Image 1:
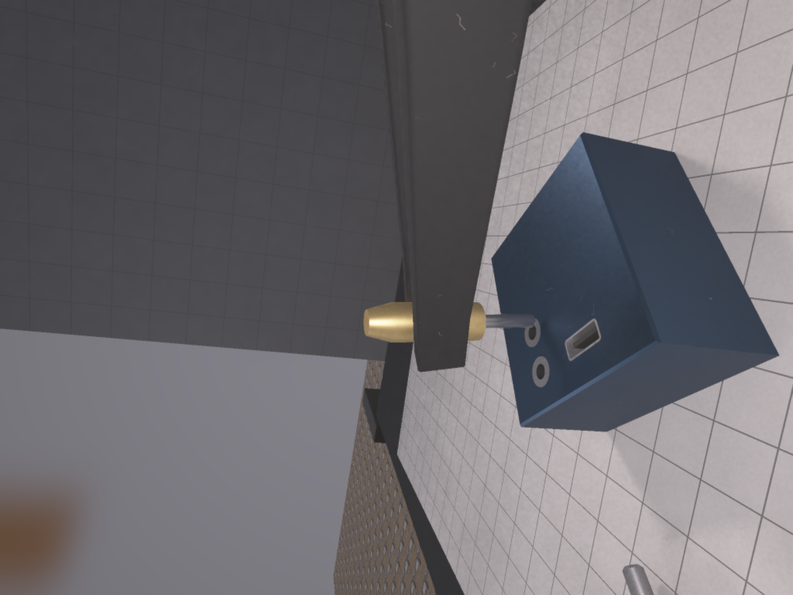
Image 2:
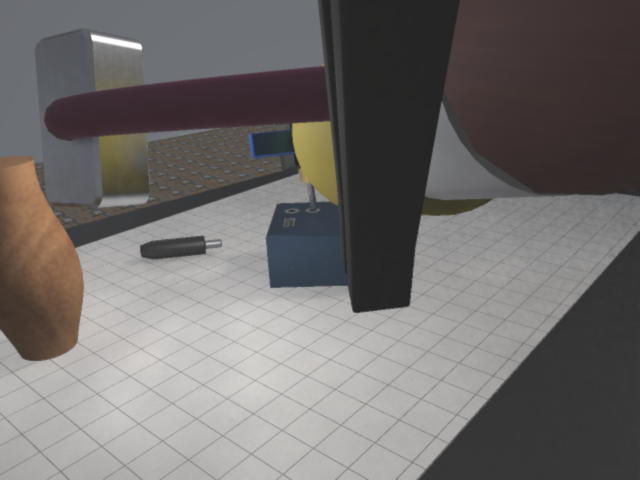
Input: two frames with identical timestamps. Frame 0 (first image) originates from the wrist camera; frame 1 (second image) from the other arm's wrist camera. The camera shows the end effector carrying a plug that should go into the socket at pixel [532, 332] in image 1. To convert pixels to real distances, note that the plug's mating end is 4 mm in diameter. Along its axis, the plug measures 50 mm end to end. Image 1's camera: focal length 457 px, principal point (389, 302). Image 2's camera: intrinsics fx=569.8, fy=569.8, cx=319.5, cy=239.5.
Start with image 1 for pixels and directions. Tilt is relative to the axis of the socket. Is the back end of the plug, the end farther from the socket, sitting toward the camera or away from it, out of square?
Toward the camera
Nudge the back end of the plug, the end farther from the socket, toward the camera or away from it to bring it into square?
Away from it
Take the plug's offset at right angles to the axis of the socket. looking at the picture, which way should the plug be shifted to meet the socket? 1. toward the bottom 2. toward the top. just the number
1
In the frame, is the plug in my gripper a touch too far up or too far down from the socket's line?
up
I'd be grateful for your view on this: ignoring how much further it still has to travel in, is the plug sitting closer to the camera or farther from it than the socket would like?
closer
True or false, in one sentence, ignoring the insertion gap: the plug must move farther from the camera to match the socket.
True, it must move farther from the camera.
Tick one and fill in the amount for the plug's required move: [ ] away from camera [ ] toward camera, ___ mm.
Away from camera, 3.2 mm
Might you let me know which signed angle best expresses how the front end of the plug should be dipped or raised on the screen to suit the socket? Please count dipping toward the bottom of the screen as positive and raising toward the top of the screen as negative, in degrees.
+6°
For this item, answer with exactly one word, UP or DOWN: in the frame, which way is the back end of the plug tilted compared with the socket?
DOWN
